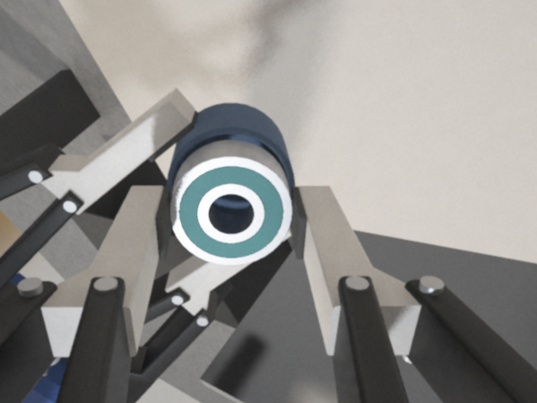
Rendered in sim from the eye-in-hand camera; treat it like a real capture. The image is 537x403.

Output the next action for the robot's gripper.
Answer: It's lined up and straight, so push it straight in.
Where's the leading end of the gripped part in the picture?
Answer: (231, 194)
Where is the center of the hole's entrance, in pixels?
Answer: (230, 189)
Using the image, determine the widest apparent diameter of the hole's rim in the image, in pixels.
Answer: 113
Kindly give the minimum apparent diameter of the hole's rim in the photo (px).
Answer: 103
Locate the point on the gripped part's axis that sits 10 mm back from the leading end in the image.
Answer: (231, 209)
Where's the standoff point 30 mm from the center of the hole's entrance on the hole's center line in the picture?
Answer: (231, 237)
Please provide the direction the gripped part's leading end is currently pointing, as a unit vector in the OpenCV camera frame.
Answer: [-0.01, -0.52, 0.86]
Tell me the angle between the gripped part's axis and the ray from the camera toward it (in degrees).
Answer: 26
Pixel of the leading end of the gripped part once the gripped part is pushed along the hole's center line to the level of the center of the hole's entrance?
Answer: (230, 189)
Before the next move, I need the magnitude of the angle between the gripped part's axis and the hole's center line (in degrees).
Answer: 0
